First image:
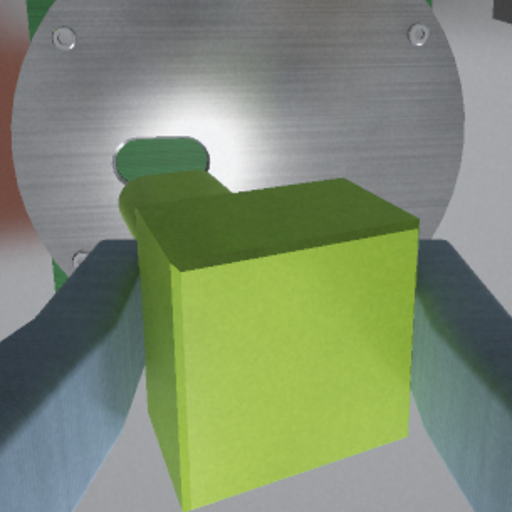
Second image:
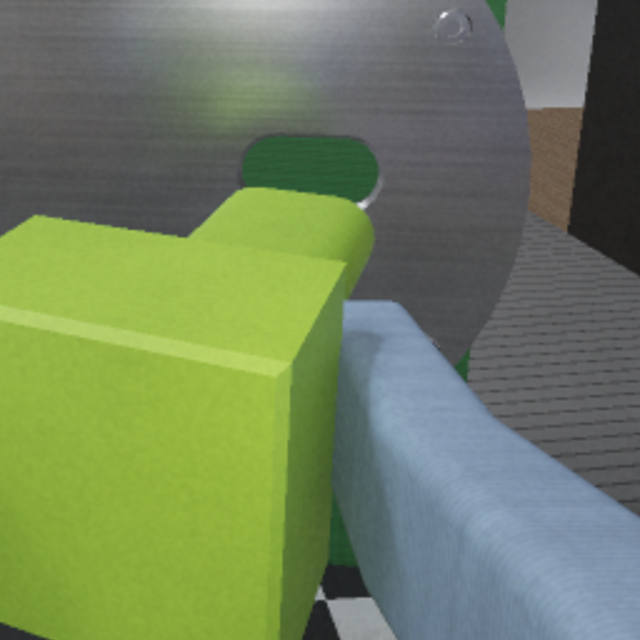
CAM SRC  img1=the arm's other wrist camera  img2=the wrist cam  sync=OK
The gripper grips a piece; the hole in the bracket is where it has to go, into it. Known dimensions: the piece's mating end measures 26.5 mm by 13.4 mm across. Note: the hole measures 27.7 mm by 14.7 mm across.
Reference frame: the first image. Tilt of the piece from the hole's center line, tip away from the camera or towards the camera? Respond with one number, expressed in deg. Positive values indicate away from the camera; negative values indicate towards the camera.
4

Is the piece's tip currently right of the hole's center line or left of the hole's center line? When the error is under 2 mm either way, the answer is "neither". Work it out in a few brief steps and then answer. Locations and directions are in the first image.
Tip at (169, 196), hole at (161, 162)
Gap along the axis ≈ 32.0 mm
Pushed straight in, it lands at (173, 161)
Its miss has a component of 11.5 px right
Scale that way ≈ 3.31 px/mm
Offset = 11.5 / 3.31 = 3.5 mm
Answer: Right

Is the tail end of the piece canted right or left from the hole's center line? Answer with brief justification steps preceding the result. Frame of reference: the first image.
Tip at (169, 196)
50 mm back along its center line: (236, 277)
If it were straight, that would be at (159, 291)
The difference has a component of 74.0 px right
At about 5.54 px/mm, that's 74.0 / 5.54 = 13.4 mm
Its tail end leans asin(13.4 / 50) = 16° that way, so its tip points left
Answer: Right

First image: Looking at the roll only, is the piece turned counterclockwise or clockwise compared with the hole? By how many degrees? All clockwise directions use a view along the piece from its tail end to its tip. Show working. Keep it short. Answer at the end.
Across its tip, its midline runs from (122, 203) to (214, 190)
Matched to the hole, that would run from (122, 203) to (214, 190)
So it's rolled about 0°
Answer: 0°

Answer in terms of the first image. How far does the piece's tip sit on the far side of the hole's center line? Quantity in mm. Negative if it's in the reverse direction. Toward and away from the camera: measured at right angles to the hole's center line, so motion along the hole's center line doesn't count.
-0.8

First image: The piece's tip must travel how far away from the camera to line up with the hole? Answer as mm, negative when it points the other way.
0.8
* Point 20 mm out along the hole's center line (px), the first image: (158, 183)
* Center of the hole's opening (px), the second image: (310, 173)
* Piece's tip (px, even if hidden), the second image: (297, 226)
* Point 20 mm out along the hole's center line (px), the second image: (314, 204)
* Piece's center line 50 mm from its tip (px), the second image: (197, 360)
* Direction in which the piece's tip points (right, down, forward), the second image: [0.40, -0.26, 0.88]
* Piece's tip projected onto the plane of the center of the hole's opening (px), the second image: (292, 173)
